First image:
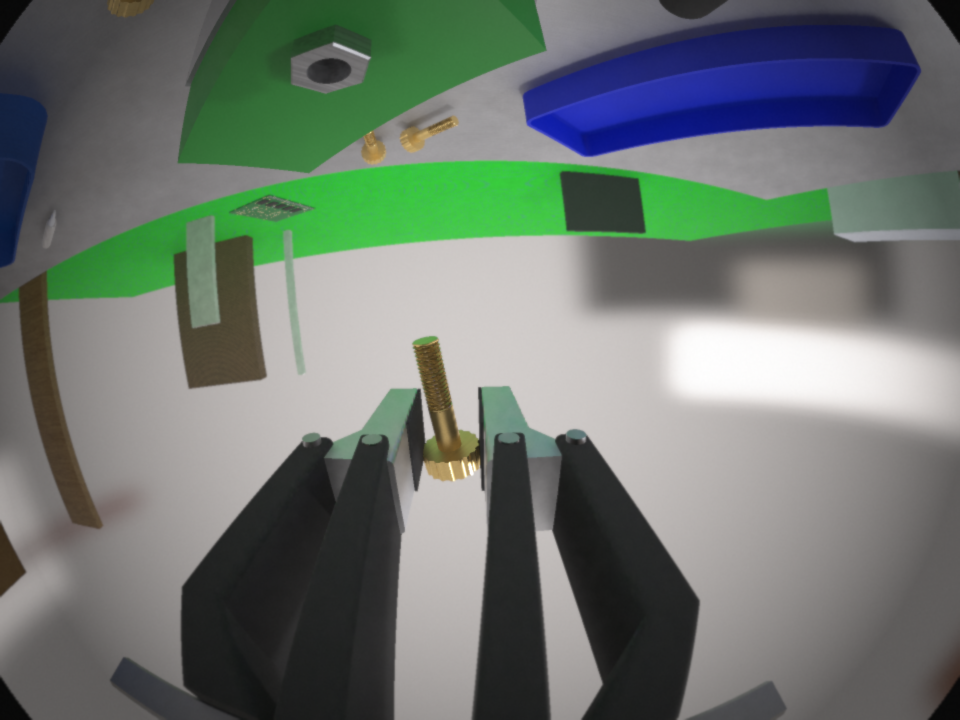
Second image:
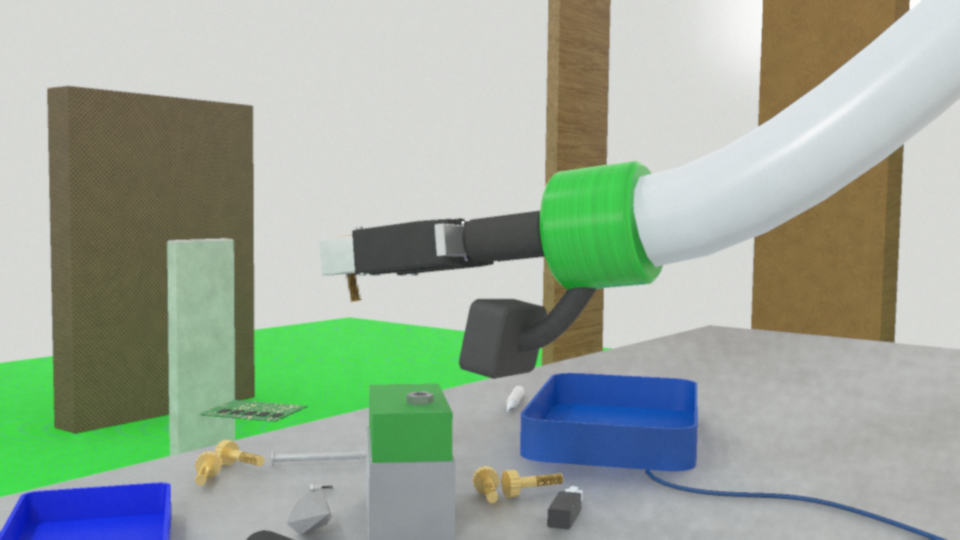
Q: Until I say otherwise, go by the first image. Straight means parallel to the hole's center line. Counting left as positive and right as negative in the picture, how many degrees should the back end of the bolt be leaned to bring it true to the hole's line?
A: 7°
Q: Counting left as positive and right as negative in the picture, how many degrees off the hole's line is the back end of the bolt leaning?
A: -7°
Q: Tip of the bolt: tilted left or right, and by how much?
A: Left by 7°
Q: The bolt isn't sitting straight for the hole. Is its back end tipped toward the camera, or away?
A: Away
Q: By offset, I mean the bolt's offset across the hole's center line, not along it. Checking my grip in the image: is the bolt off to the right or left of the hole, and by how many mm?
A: Right, 19 mm
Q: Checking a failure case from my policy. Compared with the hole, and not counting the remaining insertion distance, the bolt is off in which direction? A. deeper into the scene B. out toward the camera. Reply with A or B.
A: A
